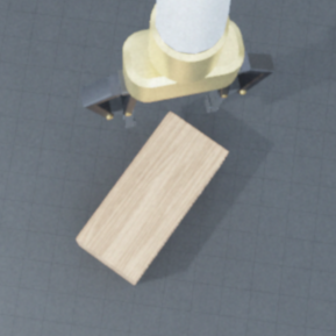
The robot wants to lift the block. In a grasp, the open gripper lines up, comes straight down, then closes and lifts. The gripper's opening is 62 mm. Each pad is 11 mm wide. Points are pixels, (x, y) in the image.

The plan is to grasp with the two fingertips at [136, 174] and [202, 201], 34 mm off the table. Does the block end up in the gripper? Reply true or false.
false
